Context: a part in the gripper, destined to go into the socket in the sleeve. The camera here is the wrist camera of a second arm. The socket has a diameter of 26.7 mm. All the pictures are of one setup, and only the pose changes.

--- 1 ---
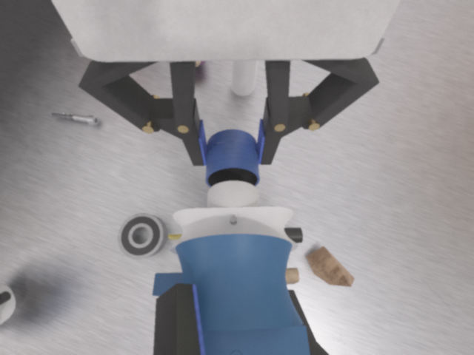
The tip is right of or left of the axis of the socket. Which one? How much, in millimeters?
0.0 mm
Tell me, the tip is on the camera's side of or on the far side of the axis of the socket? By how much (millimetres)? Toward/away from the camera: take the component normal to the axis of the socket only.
0.0 mm
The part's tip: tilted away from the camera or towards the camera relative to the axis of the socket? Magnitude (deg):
0 degrees

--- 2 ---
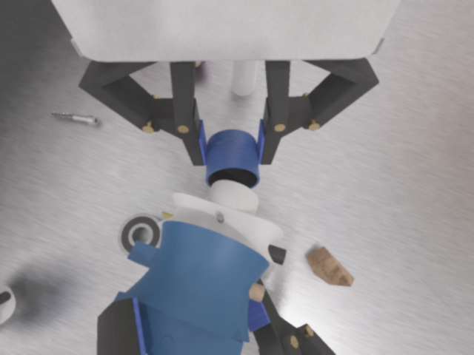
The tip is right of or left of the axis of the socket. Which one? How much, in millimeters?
1.4 mm right
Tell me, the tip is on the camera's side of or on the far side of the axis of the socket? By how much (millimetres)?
1.4 mm to the far side
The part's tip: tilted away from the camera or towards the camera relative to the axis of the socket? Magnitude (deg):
1 degree away

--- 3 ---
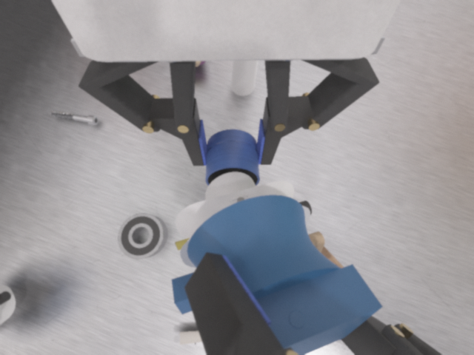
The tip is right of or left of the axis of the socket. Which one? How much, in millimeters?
1.8 mm left
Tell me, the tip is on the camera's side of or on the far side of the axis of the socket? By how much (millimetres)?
1.6 mm to the camera's side
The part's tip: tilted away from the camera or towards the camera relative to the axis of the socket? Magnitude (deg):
17 degrees away
